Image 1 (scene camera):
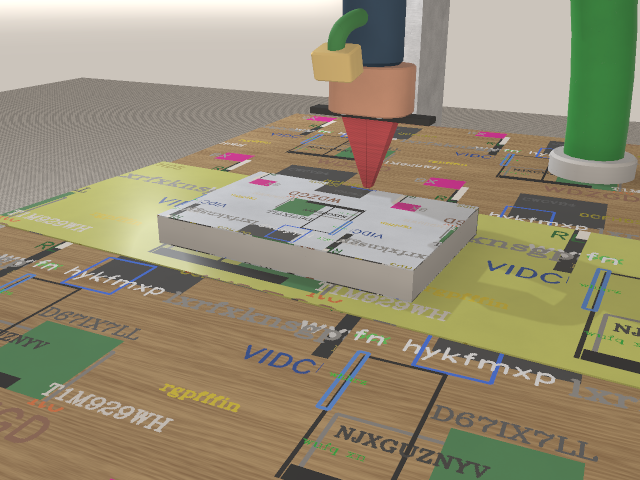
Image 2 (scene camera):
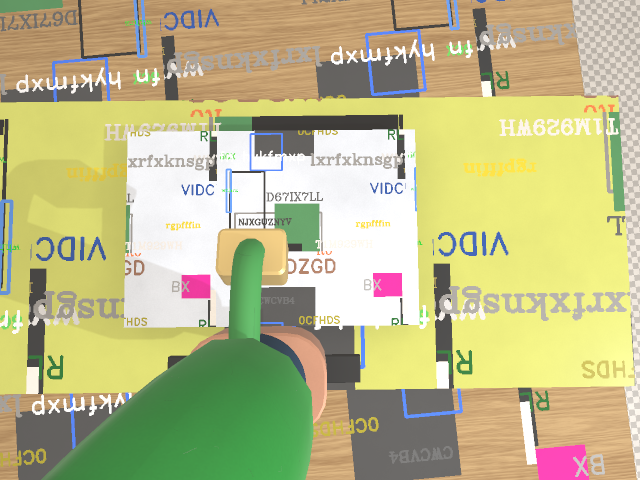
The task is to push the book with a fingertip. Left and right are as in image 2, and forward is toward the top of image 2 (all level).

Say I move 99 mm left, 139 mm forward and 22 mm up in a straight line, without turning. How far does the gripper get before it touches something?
About 21 mm
